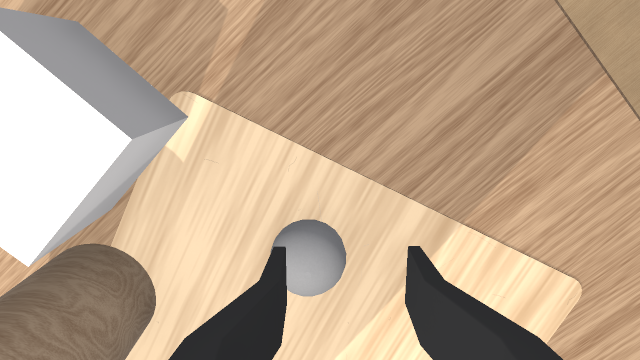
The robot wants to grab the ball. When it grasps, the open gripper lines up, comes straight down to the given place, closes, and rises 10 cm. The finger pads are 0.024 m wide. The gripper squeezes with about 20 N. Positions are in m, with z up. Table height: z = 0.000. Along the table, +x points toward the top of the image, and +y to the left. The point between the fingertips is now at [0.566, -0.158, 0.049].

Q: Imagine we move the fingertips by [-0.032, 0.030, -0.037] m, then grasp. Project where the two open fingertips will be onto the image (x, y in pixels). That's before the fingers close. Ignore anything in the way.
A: [231, 299] and [325, 299]

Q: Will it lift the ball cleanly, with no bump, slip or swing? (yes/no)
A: no
